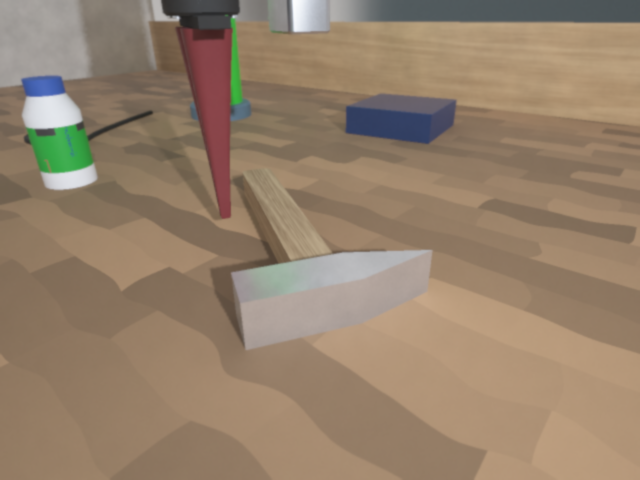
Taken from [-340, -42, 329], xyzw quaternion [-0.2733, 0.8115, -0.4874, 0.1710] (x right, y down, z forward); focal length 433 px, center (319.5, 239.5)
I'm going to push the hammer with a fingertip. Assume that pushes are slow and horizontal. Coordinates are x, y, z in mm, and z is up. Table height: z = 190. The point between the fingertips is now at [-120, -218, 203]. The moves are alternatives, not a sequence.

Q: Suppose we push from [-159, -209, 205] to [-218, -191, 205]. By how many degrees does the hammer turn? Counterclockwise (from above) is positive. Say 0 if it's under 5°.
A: -14

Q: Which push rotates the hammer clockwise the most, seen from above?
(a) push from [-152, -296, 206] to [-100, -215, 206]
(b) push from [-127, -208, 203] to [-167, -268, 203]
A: (b)

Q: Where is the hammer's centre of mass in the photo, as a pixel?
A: [315, 283]

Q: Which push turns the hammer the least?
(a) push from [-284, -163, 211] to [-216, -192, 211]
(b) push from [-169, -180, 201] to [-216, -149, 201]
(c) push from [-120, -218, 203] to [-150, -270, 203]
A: (a)

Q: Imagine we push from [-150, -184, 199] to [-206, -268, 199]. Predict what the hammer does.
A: It slides, and turns clockwise by about 45° (seen from above).

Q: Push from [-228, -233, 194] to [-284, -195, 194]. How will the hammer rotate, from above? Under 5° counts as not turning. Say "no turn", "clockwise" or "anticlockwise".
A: clockwise

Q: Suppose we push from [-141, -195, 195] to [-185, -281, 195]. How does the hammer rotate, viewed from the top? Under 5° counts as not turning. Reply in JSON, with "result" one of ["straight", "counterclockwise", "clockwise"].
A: {"result": "clockwise"}

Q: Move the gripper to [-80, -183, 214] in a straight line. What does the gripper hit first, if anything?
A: Nothing
